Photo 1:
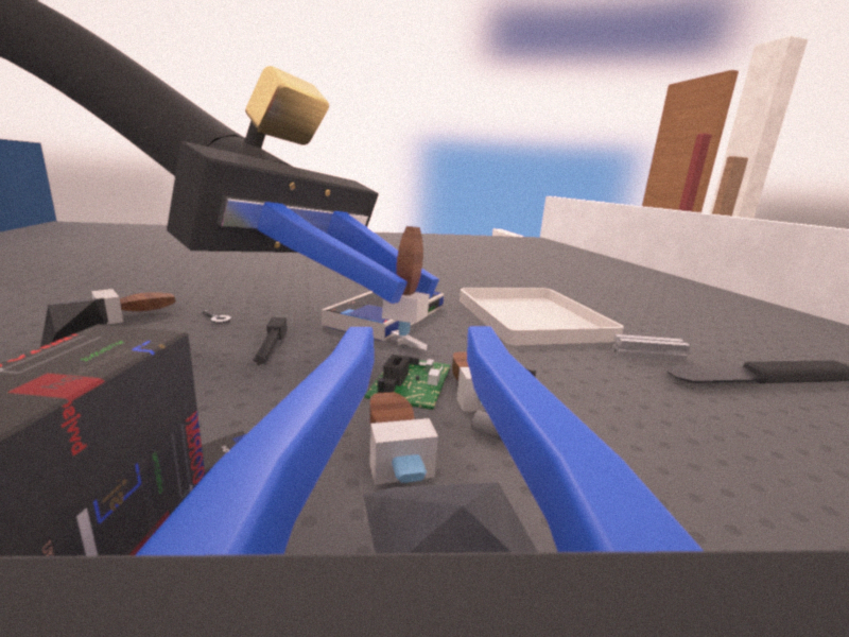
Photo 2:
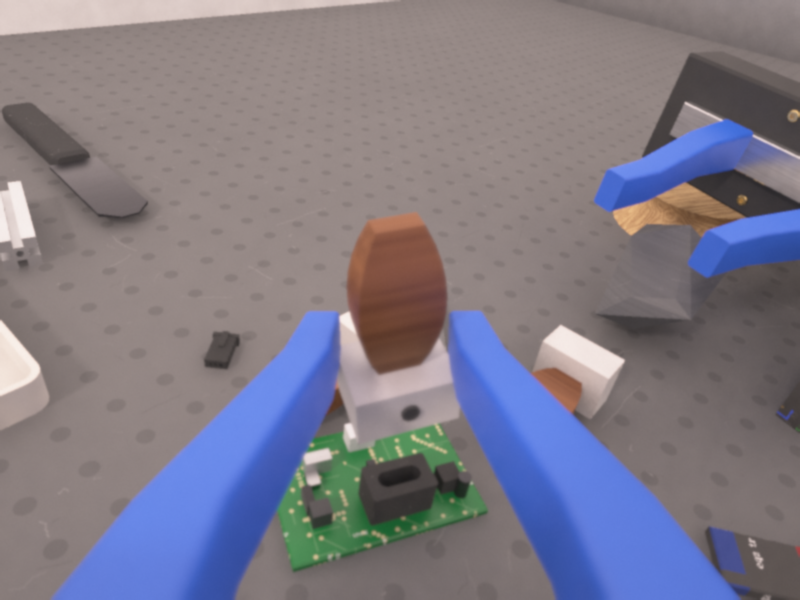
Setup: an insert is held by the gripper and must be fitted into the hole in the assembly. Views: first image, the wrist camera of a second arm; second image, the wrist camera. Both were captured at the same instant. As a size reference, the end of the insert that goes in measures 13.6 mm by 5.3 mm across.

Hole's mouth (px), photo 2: [399, 475]
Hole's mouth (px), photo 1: [396, 361]

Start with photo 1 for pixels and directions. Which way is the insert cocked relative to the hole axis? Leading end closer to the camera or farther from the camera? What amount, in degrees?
Closer, 7°

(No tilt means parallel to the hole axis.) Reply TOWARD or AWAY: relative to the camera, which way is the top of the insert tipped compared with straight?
AWAY
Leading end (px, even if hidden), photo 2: [396, 427]

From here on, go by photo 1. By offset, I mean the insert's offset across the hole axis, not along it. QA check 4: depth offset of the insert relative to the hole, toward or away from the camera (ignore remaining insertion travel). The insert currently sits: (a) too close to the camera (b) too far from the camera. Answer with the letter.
b

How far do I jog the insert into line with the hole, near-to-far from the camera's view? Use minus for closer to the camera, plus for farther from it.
-1 mm

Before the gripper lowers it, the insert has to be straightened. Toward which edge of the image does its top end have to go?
Left
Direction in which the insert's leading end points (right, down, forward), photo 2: [0.00, 0.77, 0.63]
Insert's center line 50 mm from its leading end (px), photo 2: [396, 294]
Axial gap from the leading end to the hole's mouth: 19 mm

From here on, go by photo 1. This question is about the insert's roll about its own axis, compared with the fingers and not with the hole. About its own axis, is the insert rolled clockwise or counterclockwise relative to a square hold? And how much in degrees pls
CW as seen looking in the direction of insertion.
Counterclockwise, 18°
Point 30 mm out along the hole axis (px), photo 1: [398, 319]
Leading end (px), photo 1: [404, 334]
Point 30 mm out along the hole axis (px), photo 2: [412, 409]
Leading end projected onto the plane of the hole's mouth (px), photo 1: [402, 360]
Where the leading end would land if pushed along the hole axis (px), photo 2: [389, 468]
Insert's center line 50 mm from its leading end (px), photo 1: [410, 258]

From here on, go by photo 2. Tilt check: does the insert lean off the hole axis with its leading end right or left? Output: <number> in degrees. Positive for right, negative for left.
6
